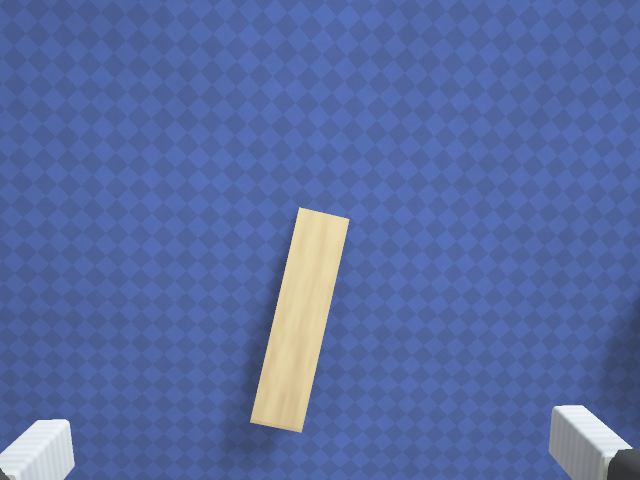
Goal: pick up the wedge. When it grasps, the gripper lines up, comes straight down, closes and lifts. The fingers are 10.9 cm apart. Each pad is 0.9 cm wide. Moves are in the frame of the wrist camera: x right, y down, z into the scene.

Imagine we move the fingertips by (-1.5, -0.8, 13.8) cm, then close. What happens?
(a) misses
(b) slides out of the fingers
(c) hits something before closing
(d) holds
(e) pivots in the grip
d
